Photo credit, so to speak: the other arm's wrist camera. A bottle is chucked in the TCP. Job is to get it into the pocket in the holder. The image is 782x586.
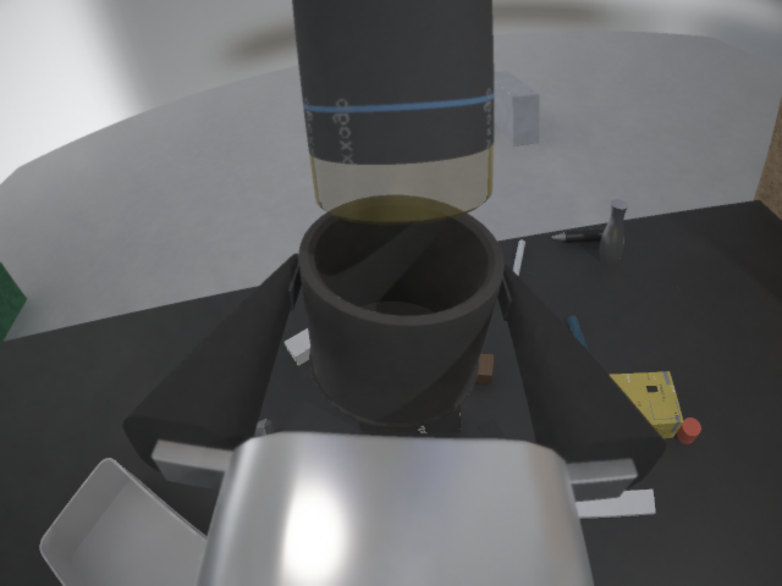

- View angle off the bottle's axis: 71°
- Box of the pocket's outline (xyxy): [313, 201, 489, 311]

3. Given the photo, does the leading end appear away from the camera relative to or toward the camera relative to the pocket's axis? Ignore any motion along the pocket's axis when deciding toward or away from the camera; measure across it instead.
Away

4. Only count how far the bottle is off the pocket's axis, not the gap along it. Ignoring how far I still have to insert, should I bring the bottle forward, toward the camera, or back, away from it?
I should bring it forward.
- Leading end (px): (404, 193)
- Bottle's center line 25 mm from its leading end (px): (400, 125)
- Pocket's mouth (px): (402, 247)

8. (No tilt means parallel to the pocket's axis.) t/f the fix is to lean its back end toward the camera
true

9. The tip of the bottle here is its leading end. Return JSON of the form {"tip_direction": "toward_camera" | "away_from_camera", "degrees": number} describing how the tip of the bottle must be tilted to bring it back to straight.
{"tip_direction": "away_from_camera", "degrees": 12}
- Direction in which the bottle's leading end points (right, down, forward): [0.06, 0.85, 0.52]
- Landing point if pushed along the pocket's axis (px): (401, 231)

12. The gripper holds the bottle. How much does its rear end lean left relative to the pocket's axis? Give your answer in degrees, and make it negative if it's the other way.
7
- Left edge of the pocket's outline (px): (315, 242)
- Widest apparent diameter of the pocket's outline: 176 px
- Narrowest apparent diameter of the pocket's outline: 109 px

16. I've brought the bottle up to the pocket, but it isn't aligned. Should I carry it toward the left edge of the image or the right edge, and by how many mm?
The right edge, 0.8 mm

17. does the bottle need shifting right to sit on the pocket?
yes
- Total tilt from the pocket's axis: 13°
